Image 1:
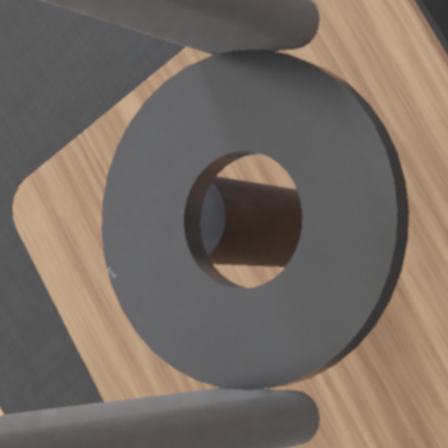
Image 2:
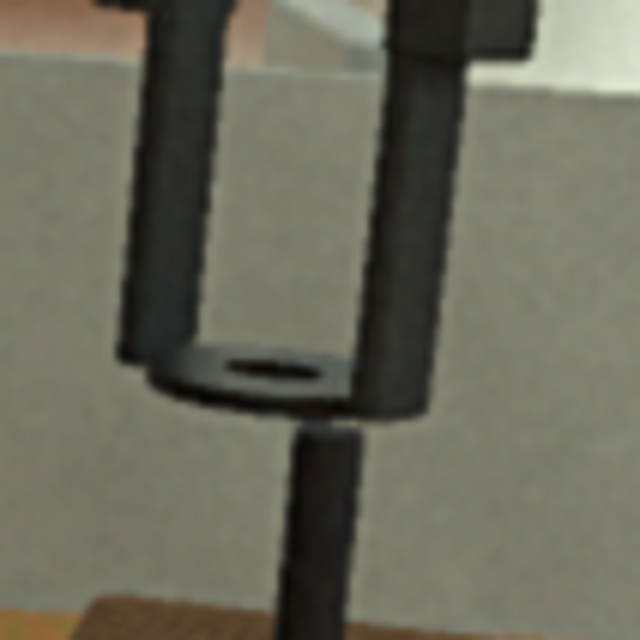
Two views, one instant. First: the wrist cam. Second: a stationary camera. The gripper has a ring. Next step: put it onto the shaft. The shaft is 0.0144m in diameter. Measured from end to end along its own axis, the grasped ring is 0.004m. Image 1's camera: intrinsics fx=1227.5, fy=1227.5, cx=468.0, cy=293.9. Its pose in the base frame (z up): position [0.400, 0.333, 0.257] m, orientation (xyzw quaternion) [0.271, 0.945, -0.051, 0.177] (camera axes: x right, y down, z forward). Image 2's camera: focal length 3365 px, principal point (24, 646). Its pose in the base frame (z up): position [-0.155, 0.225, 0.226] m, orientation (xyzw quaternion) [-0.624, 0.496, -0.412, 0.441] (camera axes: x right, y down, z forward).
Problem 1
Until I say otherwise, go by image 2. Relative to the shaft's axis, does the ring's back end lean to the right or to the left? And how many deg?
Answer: 0 degrees

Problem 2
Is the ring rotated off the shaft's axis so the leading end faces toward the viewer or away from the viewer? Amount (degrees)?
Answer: 0 degrees

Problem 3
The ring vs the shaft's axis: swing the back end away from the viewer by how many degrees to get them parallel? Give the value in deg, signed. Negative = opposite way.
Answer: 0

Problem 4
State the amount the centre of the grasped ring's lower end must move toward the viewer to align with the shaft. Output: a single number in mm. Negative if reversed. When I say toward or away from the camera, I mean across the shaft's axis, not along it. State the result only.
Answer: -14

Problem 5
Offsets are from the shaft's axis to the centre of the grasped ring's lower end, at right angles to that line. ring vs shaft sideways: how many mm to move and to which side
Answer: 12 mm, right

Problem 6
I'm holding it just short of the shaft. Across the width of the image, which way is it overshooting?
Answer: To the left.
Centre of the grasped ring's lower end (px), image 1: (257, 221)
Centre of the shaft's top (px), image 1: (185, 217)
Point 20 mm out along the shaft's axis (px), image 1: (104, 209)
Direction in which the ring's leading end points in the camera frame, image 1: [0.36, 0.00, 0.93]
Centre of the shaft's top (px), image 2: (329, 429)
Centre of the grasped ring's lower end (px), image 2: (271, 392)
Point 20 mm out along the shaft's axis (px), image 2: (340, 326)
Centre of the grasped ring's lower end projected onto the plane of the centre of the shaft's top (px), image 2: (266, 438)
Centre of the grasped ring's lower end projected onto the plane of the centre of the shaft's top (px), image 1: (288, 224)
